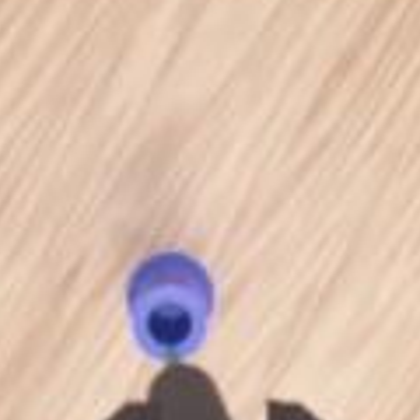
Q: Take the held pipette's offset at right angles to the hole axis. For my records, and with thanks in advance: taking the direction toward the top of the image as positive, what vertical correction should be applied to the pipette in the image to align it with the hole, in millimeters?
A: +1.4 mm
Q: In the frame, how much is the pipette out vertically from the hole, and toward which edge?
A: 1.4 mm, toward the bottom edge
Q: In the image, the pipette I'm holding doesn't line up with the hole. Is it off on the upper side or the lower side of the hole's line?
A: lower
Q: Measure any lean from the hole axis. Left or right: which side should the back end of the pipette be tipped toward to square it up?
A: Left
